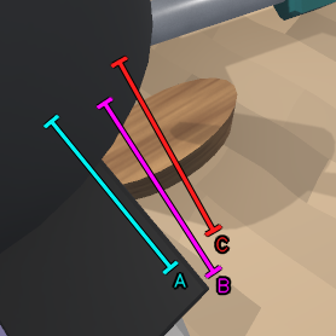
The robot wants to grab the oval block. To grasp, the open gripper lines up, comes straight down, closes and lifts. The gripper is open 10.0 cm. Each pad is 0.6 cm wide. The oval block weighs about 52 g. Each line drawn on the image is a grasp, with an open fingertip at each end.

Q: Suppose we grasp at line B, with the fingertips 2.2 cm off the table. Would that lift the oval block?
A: Yes.
